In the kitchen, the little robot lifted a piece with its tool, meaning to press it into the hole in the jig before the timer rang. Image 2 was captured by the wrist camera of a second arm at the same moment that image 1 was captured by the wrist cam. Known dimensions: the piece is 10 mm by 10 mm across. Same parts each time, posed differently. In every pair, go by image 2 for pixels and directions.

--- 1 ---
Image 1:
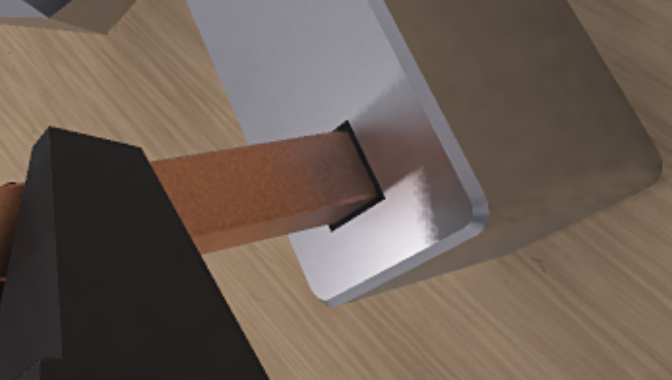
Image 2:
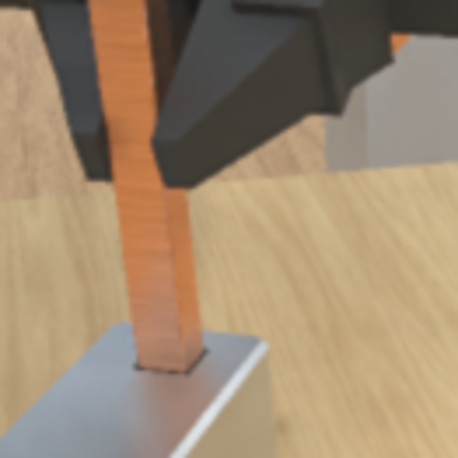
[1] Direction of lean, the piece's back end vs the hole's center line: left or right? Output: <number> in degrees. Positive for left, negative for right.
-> 0.0
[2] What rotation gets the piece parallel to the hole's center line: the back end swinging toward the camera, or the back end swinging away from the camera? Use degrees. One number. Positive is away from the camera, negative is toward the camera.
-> 0.0
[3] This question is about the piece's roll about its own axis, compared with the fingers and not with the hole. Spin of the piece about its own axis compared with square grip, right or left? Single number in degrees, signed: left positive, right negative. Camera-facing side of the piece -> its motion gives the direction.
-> 0.0
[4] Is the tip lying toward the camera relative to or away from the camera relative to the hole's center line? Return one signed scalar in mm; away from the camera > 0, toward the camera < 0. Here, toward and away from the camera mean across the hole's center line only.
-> 0.0
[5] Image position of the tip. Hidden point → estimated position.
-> [171, 358]
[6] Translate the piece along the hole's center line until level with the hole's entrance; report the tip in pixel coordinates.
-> [171, 359]
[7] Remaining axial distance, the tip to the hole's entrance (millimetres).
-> 0.1 mm

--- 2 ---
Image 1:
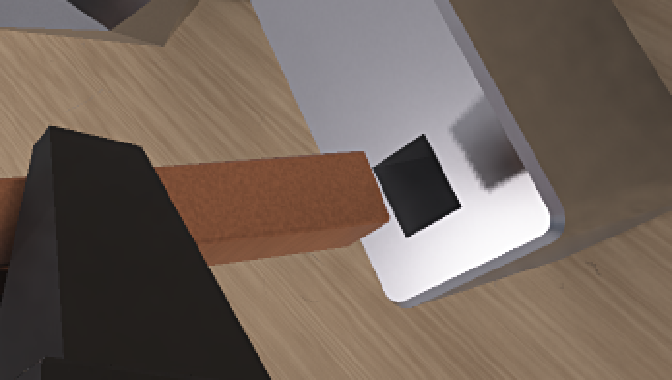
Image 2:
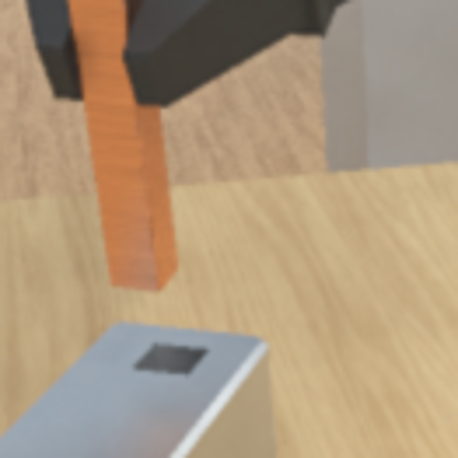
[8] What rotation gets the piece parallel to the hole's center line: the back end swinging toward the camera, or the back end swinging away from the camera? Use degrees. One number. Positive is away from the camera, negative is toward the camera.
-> 6.1
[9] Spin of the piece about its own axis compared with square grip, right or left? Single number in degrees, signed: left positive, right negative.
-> 0.1
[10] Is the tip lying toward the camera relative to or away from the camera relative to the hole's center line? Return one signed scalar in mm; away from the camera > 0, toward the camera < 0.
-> 2.3
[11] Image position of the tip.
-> [145, 276]
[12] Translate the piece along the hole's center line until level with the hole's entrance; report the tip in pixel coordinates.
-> [155, 355]
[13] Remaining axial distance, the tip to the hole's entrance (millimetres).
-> 16.2 mm

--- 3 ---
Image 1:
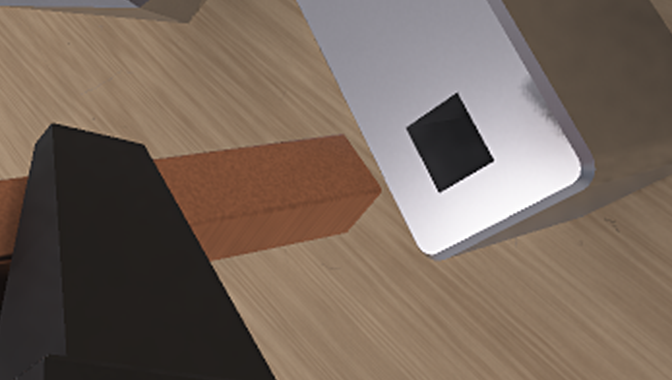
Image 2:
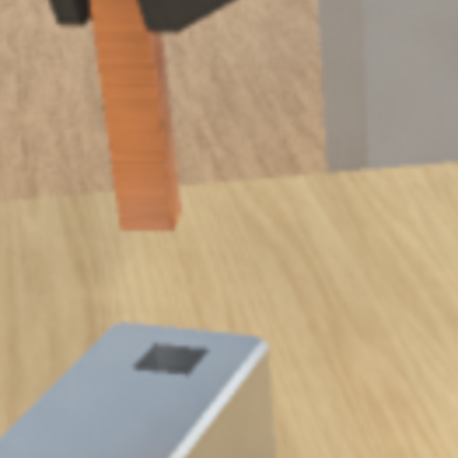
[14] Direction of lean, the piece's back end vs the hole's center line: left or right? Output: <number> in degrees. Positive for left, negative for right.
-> 0.0
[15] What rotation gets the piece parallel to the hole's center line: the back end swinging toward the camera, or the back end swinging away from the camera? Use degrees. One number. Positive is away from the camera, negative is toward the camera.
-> 2.6
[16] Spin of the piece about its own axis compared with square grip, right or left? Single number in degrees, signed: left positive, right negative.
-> -13.4
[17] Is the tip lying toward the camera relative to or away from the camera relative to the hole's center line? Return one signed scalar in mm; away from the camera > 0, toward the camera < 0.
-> 3.8
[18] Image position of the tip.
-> [151, 219]
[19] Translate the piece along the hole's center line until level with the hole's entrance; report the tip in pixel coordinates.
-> [167, 350]
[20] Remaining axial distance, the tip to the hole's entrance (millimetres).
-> 26.6 mm

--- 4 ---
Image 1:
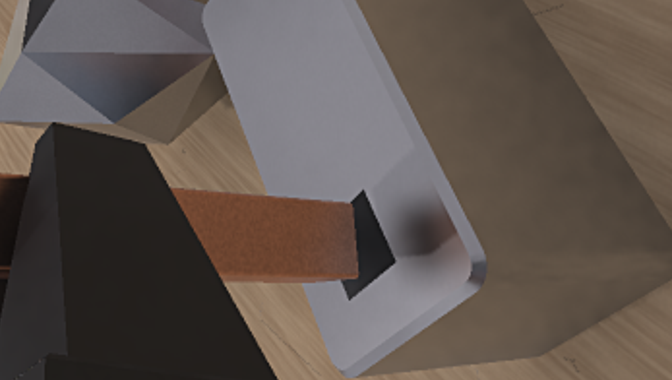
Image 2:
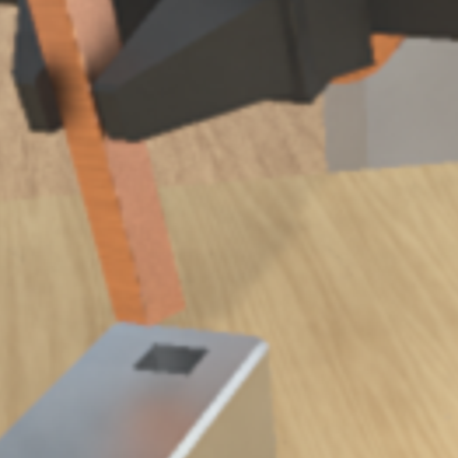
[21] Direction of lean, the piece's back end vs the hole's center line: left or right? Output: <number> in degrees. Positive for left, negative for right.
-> 6.9
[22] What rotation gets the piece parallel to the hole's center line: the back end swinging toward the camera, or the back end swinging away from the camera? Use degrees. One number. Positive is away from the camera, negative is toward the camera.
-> -3.8
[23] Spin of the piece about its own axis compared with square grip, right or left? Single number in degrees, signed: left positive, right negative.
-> 15.1
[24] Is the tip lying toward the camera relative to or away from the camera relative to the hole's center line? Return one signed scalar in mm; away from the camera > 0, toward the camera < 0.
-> 3.1
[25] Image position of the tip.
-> [150, 313]
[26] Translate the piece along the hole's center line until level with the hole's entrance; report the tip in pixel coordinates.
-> [155, 353]
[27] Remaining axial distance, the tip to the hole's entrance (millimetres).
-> 8.4 mm

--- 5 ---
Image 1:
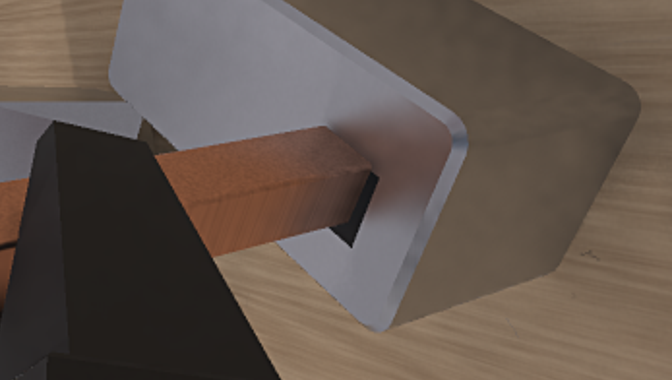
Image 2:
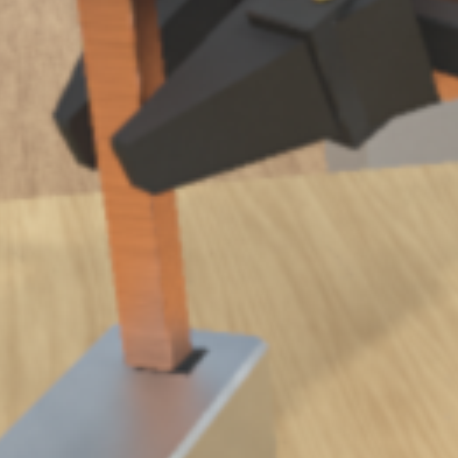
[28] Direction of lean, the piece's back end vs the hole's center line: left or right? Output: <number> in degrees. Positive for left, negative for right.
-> -0.3
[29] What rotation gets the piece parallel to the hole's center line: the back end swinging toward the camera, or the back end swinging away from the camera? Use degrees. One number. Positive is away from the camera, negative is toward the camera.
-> -0.7
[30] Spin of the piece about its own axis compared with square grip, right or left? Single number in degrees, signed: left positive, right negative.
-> -28.7
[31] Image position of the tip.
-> [158, 357]
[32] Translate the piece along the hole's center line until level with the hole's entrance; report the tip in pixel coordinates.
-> [159, 359]
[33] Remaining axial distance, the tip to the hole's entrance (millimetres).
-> 0.4 mm

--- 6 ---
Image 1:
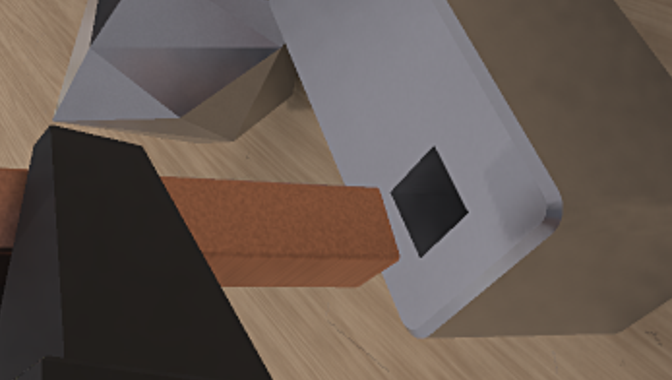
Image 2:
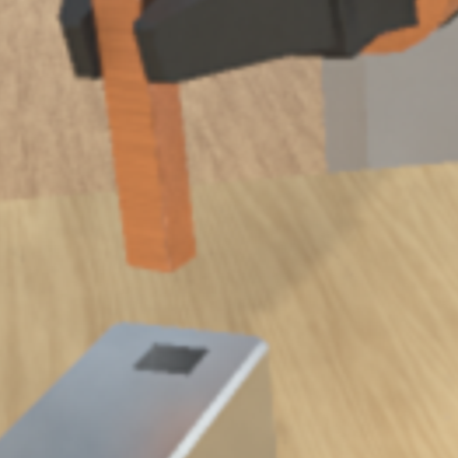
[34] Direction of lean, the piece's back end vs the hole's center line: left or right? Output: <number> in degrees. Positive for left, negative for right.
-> -0.1
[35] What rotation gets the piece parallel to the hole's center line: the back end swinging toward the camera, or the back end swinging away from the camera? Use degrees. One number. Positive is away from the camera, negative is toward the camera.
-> 0.2
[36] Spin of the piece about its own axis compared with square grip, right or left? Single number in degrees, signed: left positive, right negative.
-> -2.0
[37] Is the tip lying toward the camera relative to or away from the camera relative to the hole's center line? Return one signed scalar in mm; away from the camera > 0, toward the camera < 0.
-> 9.2
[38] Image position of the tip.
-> [162, 260]
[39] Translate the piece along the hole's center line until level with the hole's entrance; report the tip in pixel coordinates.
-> [171, 338]
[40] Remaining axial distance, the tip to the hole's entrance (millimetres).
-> 16.4 mm
